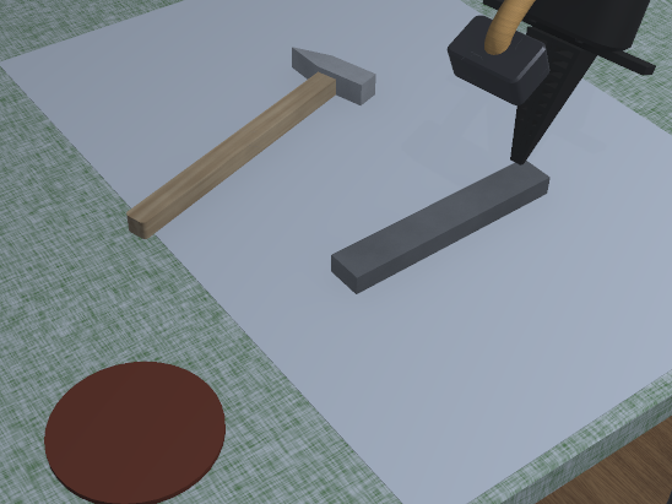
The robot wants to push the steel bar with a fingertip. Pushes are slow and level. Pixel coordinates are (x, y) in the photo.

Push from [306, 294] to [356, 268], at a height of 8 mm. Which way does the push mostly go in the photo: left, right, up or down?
right

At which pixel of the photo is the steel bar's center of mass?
[444, 222]

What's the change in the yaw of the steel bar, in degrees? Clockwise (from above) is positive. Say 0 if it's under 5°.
0
